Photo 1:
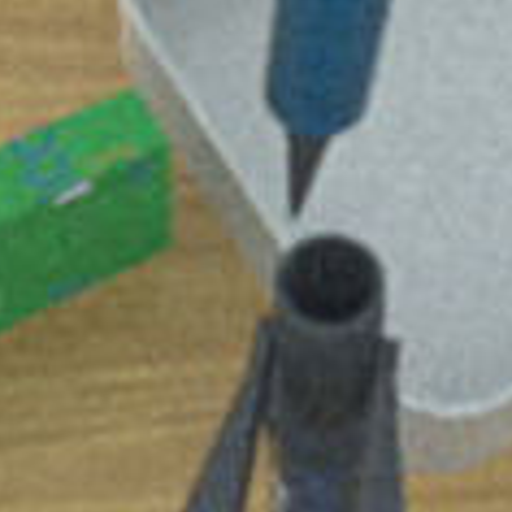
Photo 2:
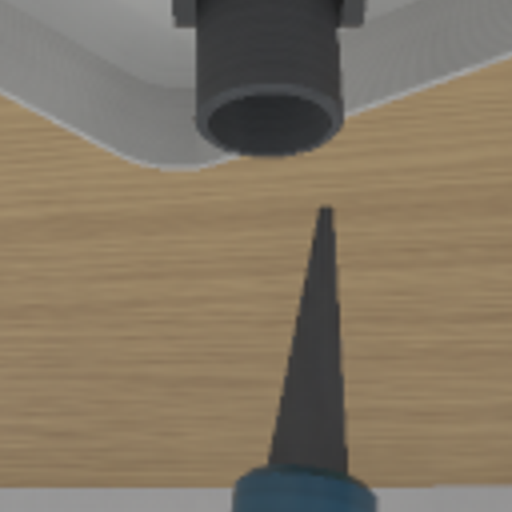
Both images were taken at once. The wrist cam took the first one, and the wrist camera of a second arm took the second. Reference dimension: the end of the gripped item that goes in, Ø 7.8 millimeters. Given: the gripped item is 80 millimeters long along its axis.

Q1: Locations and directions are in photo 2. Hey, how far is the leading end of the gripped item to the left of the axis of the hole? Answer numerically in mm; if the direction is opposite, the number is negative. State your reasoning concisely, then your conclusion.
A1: Tip at (326, 208), hole at (269, 125)
Gap along the axis ≈ 7.3 mm
Pushed straight in, it lands at (322, 146)
Its miss has a component of 52.2 px right
Scale that way ≈ 9.32 px/mm
Offset = 52.2 / 9.32 = 5.6 mm
Final answer: -5.6
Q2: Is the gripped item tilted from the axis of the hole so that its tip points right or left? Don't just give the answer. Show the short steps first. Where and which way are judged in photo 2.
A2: Tip at (326, 208)
20 mm back along its center line: (312, 400)
If it were straight, that would be at (337, 401)
The difference has a component of 24.8 px left
At about 10.46 px/mm, that's 24.8 / 10.46 = 2.4 mm
Its tail end leans asin(2.4 / 20) = 7° that way, so its tip points right
Final answer: right
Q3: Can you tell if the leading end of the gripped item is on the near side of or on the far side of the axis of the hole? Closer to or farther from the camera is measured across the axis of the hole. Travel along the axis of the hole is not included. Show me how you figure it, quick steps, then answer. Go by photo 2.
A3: Photo 2: tip at (326, 208), hole at (269, 125)
Photo 1: tip at (293, 215), hole at (329, 281)
Let g be the gap along the axis, d the offset away from photo 2's camera, and s the offset to the right in photo 2
s ≈ 5.6 mm
In photo 2 it looks 8.9 mm out along the axis: 0.88 g + 0.48 d - 0.01 s = 8.9
In photo 1 it looks 8.7 mm out along the axis: 0.49 g + 0.86 d + 0.1 s = 8.7
Solving: g = 7.3 mm, d = 5.3 mm
Final answer: far side
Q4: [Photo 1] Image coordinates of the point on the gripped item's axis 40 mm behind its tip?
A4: (326, 34)
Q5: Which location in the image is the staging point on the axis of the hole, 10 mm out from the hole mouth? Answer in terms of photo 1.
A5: (329, 242)
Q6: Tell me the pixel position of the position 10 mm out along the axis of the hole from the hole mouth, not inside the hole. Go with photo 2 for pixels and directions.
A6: (272, 212)
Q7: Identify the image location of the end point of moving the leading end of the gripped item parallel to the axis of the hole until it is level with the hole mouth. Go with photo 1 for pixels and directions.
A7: (294, 243)
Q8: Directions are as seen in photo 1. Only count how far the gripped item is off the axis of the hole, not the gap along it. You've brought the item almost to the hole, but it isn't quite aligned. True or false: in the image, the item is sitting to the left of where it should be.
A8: True
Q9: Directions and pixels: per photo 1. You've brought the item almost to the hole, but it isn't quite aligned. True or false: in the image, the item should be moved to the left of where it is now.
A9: False
